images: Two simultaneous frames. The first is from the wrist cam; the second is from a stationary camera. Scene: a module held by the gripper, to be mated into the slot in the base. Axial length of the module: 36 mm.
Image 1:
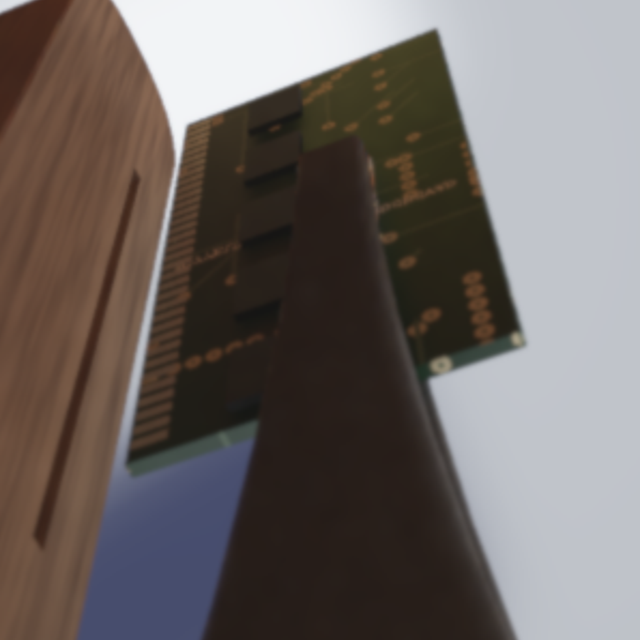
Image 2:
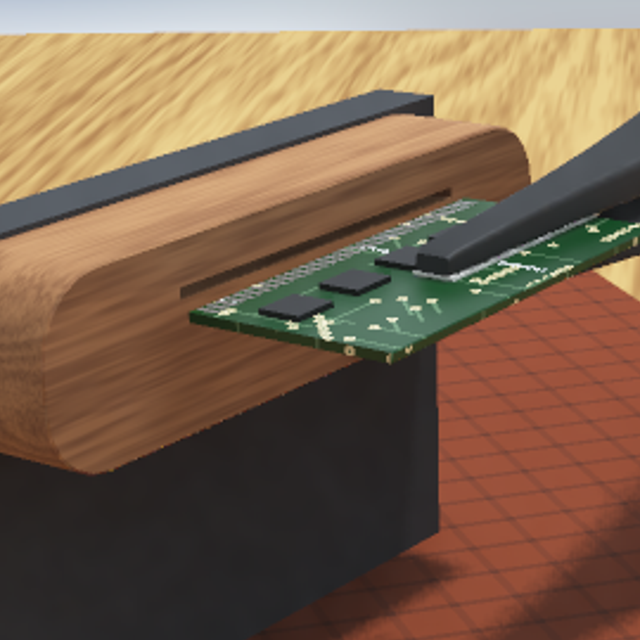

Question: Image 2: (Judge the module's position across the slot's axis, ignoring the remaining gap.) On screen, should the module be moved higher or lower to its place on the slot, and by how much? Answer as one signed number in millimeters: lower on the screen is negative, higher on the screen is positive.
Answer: +2.2 mm
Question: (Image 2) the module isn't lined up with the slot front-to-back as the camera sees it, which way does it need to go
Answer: back, away from the camera
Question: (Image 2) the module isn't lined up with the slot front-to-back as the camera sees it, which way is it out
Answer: forward, toward the camera
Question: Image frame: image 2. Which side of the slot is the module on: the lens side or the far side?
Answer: the lens side
